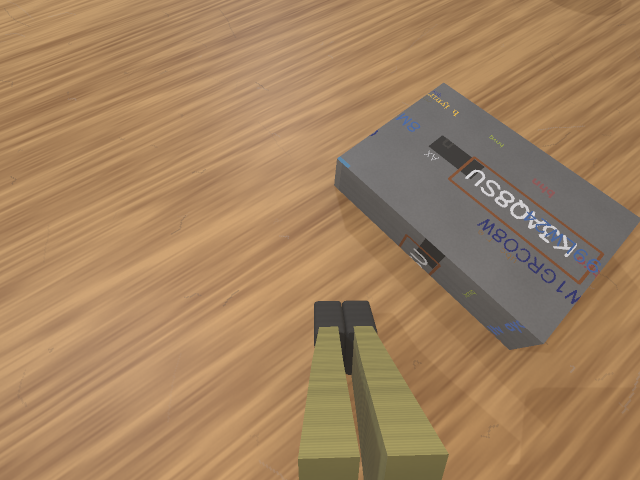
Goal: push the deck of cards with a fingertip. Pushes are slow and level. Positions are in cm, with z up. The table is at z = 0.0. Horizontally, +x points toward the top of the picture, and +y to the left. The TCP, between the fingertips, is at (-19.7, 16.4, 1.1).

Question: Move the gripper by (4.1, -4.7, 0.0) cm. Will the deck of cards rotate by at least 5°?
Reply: No.

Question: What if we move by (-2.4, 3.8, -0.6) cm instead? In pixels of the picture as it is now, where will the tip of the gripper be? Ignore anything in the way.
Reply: (227, 397)
